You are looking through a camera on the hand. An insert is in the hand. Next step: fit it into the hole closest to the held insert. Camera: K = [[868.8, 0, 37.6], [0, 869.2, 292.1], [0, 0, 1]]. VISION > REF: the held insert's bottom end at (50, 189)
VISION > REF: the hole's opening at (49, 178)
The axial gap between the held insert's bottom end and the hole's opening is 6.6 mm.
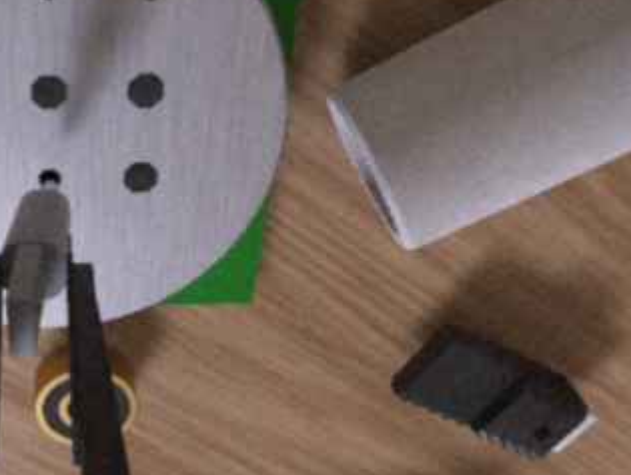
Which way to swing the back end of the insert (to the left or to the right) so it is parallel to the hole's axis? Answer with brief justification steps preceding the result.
Tip at (50, 189)
30 mm back along its center line: (30, 278)
If it were straight, that would be at (52, 278)
The difference has a component of 21.6 px to the left
At about 6.24 px/mm, that's 21.6 / 6.24 = 3.5 mm
Its back end leans asin(3.5 / 30) = 7° that way, so its tip points to the right
=> Right
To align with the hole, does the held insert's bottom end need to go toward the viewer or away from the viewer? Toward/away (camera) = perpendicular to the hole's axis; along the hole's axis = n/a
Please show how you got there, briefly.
Tip at (50, 189), hole at (49, 178)
Gap along the axis ≈ 6.6 mm
Pushed straight in, it lands at (49, 173)
Its miss has a component of 5.8 px toward the viewer
Scale that way ≈ 4.6 px/mm
Offset = 5.8 / 4.6 = 1.3 mm
=> Away
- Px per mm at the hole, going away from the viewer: 4.6
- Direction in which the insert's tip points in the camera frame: [0.11, -0.57, 0.81]
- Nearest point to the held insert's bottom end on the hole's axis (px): (50, 195)
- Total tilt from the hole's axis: 7°
